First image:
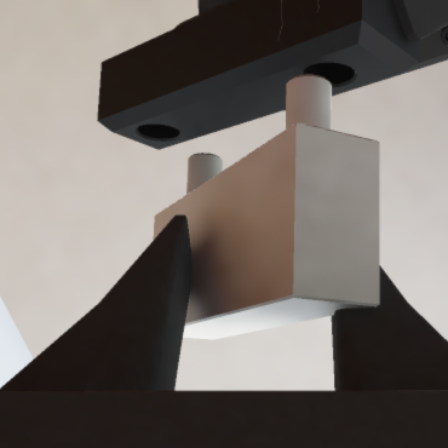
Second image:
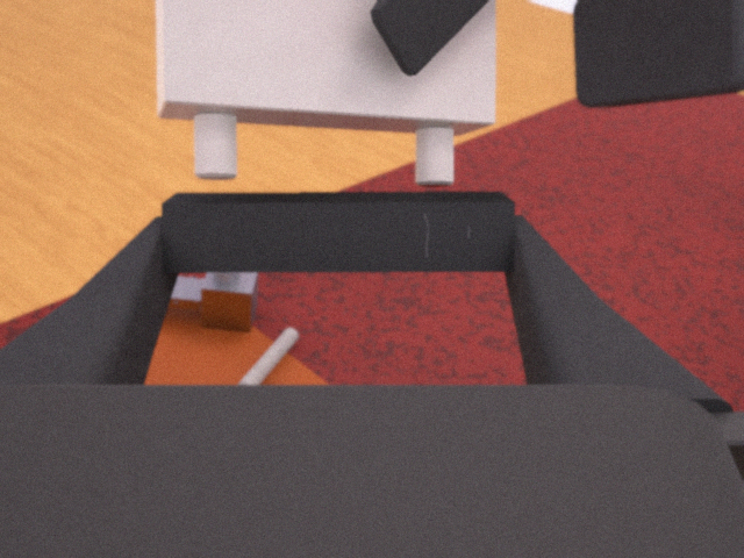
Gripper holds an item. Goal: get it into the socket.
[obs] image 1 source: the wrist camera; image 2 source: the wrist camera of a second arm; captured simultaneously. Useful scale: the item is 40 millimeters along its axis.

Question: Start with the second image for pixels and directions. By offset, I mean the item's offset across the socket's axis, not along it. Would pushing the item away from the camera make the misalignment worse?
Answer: No
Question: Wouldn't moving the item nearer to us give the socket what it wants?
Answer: No
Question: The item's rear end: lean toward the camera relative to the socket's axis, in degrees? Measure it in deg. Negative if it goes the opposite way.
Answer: 1
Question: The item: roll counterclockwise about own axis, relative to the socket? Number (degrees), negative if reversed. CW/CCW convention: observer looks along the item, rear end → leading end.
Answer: 21
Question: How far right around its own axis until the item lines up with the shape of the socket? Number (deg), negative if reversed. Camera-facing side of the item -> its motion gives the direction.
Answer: -21
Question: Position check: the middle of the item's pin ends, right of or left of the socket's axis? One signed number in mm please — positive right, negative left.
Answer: -1
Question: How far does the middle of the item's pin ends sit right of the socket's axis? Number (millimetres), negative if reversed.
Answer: -1
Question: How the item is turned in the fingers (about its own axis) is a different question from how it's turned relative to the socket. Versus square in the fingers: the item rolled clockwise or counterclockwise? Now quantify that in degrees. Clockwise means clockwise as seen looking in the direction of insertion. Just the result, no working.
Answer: clockwise, 30°
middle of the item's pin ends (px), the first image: (250, 125)
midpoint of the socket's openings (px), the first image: (235, 107)
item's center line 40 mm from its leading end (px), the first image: (244, 322)
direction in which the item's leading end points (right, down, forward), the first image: [0.02, -0.99, 0.15]
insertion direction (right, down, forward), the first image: [0.03, -0.99, 0.16]
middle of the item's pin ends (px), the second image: (331, 182)
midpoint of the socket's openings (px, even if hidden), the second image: (333, 195)
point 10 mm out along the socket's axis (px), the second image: (333, 146)
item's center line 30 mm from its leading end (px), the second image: (330, 31)
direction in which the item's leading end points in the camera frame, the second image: [0.00, 1.00, 0.04]
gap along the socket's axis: 2 mm
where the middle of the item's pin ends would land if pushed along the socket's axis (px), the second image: (331, 193)
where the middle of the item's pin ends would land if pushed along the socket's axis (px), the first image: (251, 115)
